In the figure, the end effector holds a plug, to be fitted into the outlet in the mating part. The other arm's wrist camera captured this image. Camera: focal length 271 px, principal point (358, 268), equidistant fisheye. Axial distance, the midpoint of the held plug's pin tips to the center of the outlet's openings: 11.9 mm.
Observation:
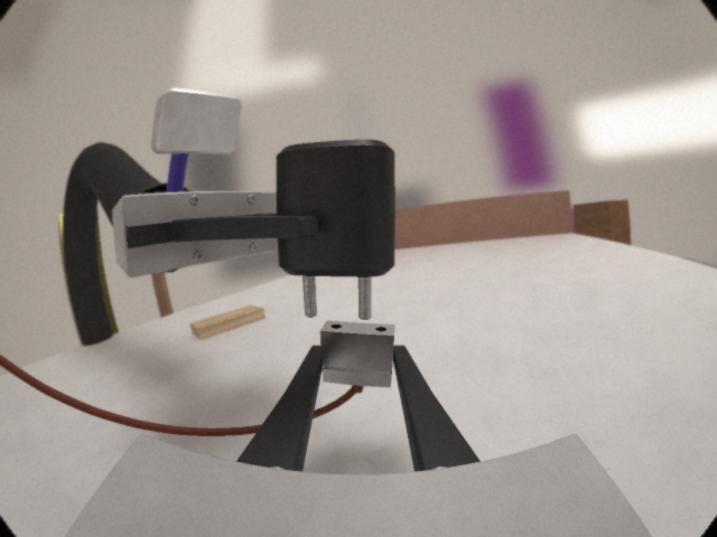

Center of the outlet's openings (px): (358, 327)
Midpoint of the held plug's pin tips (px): (337, 317)
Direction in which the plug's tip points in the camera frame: [0.01, 0.98, 0.20]
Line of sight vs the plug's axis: 68°
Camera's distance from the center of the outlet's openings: 11.5 cm
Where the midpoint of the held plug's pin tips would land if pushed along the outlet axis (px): (338, 347)
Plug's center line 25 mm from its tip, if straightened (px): (336, 244)

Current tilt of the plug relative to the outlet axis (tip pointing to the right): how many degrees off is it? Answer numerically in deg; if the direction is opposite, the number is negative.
1

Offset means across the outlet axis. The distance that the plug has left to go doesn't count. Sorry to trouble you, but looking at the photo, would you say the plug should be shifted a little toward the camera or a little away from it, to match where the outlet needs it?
away

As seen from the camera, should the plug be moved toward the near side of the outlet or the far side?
far

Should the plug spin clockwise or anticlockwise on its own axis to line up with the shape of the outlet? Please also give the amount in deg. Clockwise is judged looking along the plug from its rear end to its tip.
1° clockwise

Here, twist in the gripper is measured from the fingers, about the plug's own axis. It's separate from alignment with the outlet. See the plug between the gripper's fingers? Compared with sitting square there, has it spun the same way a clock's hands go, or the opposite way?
It has spun the opposite way to a clock's hands, by 27°.

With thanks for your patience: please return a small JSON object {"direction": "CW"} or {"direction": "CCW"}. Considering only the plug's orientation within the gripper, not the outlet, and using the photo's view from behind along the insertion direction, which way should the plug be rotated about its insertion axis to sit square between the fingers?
{"direction": "CW"}

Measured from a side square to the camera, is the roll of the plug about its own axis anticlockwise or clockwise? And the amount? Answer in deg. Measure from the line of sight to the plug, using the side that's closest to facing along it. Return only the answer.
12° clockwise

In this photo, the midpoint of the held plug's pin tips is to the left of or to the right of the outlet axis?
Left

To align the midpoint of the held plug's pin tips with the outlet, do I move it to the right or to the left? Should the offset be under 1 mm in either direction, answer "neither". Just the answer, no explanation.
Right
